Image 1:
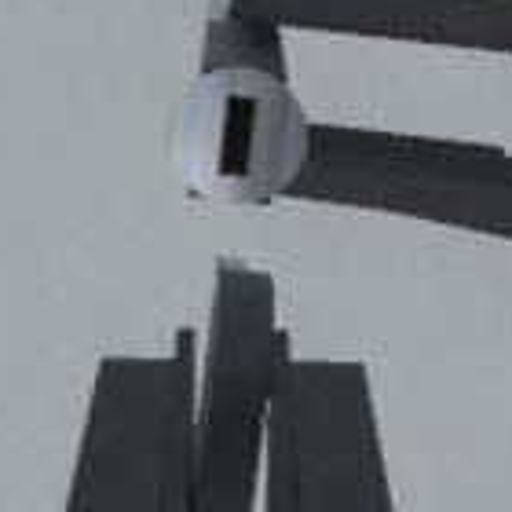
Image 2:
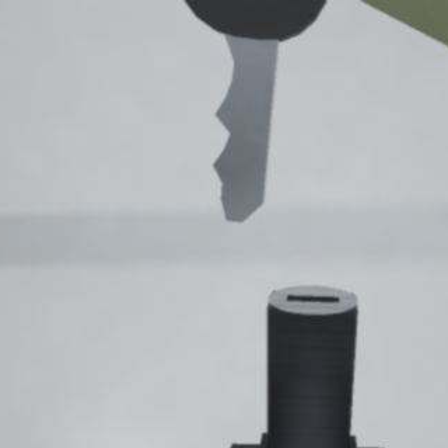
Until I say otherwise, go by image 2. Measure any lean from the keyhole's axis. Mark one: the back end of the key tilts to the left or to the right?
right
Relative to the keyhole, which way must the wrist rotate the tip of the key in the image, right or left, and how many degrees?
Right, 5 degrees
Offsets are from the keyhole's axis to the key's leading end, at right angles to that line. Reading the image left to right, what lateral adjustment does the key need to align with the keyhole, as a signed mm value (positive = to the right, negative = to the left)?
+11.5 mm
